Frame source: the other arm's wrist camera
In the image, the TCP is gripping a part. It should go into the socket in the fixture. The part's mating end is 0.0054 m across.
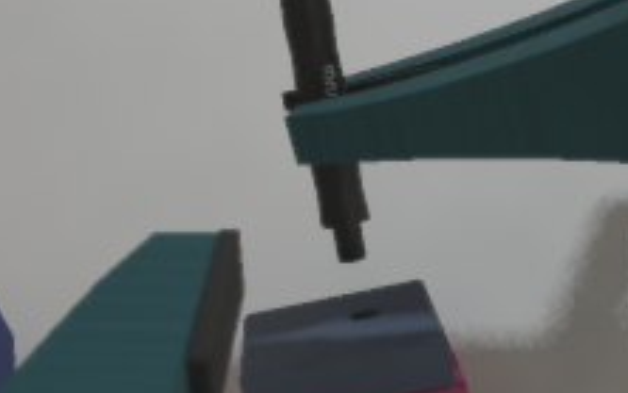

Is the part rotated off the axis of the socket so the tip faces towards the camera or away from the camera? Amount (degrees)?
0.9° towards

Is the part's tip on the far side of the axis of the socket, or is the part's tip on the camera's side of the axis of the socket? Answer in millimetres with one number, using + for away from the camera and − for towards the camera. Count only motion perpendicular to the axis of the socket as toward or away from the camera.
2.5

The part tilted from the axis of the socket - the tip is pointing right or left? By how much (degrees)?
0.7° left
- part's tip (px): x=352, y=259
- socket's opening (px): x=364, y=314
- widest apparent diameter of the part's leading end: 29 px
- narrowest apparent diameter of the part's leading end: 7 px
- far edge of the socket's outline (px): x=363, y=310
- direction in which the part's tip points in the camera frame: [0.17, 0.97, 0.19]

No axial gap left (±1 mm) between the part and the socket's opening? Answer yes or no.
no
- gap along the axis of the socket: 10.1 mm
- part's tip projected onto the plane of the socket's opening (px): x=363, y=311
